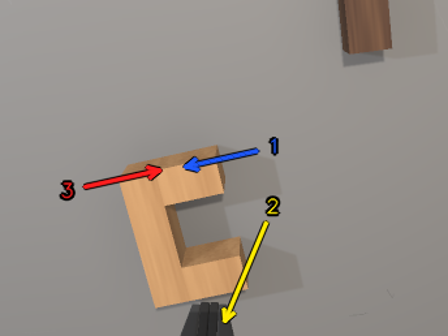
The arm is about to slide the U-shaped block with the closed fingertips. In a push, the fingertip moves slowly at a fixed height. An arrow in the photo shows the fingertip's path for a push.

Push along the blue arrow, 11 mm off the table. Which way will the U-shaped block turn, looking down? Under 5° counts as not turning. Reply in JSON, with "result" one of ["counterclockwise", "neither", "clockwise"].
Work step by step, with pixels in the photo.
The push goes from (256, 151) to (186, 166).
In the photo, it goes mostly left.
The center of mass is at (179, 227).
The push's line passes above the center of mass.
Pushing left, above the center of mass, turns it counterclockwise.
Answer: {"result": "counterclockwise"}
